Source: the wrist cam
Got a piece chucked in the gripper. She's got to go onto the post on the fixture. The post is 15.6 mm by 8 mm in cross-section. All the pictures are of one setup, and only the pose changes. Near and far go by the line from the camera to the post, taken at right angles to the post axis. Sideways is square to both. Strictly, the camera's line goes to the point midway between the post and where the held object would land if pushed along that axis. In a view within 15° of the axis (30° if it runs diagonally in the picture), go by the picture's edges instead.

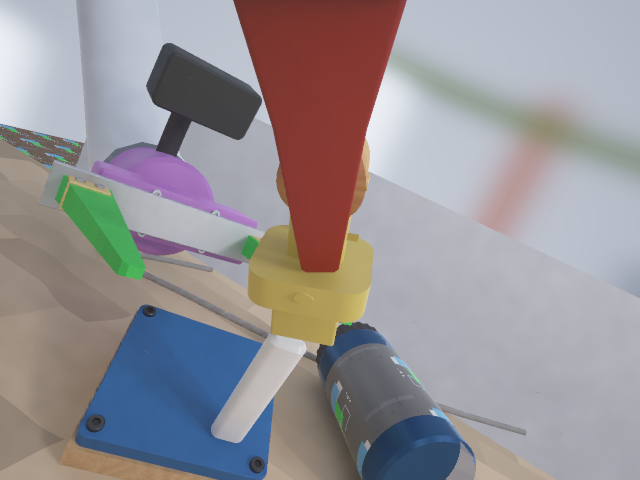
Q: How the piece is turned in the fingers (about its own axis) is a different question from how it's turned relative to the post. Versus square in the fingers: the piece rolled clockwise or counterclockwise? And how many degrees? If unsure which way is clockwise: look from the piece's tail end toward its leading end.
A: Clockwise, 9°

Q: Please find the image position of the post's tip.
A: (290, 339)

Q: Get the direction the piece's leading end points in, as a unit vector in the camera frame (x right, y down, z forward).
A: [-0.12, 0.86, 0.50]

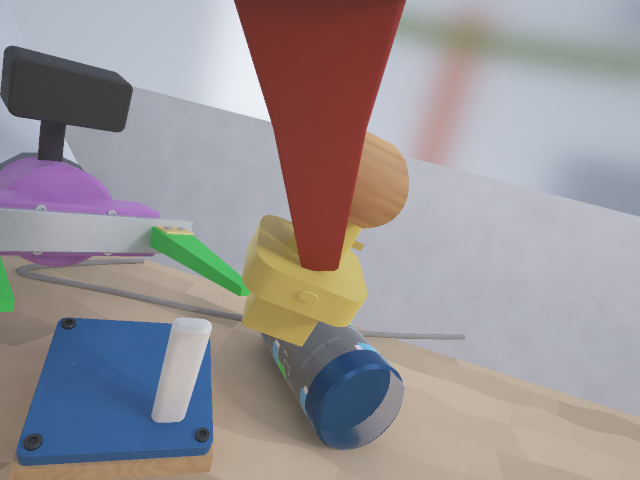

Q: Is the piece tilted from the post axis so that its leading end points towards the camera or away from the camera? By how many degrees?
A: Towards, 7°

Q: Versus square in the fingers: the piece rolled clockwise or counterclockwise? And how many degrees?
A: 0°

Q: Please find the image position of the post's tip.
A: (193, 322)

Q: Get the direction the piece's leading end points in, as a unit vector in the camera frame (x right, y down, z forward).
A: [-0.46, 0.79, 0.40]

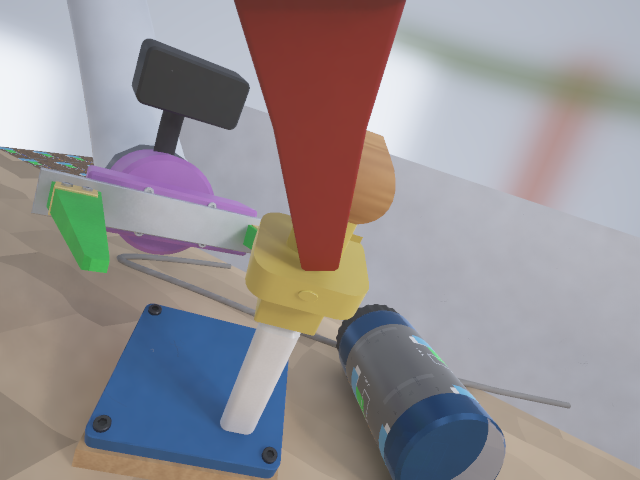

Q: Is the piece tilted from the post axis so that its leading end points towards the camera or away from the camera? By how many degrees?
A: 0°

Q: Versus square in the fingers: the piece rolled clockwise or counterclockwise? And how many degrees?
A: 0°

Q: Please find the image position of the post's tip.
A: (281, 323)

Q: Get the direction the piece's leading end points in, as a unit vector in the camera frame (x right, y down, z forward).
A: [-0.34, 0.77, 0.53]

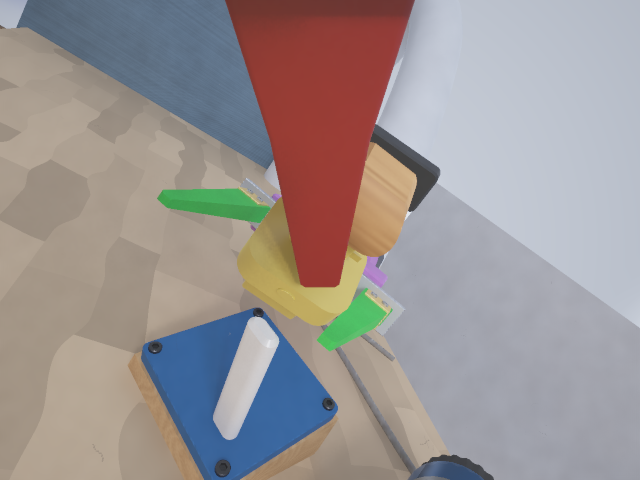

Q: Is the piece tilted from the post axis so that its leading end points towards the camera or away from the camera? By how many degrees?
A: Away, 16°

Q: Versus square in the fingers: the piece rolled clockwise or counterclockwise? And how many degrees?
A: Clockwise, 13°

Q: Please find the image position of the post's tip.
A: (264, 328)

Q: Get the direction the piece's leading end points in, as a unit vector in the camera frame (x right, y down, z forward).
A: [-0.49, 0.50, 0.72]
